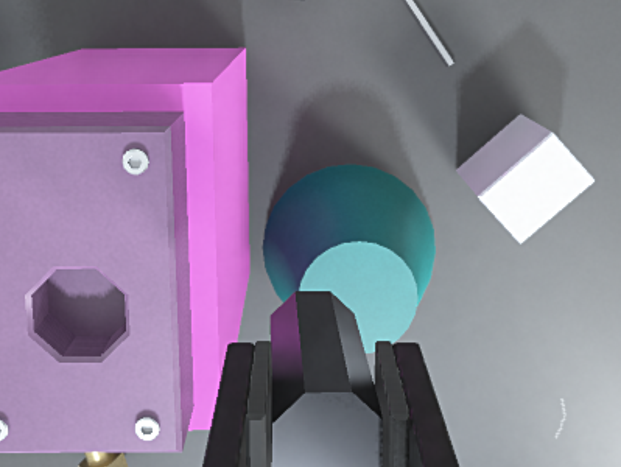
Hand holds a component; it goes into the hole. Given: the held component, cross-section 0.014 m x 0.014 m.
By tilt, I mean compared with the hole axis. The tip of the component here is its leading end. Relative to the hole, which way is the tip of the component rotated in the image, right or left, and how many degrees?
Left, 3 degrees
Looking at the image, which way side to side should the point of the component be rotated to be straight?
Right
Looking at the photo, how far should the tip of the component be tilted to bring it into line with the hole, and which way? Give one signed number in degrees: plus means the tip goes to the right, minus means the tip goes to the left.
3°
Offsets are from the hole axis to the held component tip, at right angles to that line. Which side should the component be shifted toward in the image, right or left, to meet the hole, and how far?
Left, 37.9 mm
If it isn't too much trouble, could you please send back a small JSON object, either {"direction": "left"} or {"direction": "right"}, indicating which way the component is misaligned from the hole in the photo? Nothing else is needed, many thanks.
{"direction": "right"}
